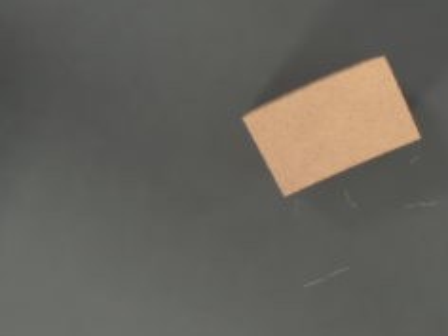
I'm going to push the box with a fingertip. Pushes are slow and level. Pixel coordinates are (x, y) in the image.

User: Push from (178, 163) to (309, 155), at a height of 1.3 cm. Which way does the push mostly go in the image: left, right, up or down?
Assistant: right

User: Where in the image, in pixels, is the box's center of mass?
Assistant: (326, 122)

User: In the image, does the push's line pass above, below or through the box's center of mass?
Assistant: Below it

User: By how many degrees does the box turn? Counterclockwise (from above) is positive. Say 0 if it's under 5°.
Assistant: 20
